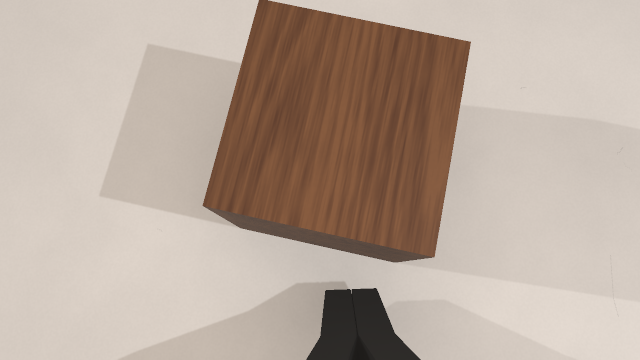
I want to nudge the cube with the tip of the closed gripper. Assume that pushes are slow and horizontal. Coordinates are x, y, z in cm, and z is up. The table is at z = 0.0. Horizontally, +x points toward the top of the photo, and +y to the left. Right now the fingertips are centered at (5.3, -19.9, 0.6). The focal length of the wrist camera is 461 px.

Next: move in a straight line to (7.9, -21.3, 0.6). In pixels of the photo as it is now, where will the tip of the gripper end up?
(393, 230)

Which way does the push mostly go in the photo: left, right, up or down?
up

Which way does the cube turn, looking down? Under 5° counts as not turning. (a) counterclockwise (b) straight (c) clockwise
a

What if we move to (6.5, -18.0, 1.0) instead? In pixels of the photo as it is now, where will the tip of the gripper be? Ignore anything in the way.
(289, 275)

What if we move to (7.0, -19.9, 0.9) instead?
(351, 258)

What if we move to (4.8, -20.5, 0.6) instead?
(371, 332)

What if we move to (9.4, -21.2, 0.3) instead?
(389, 185)
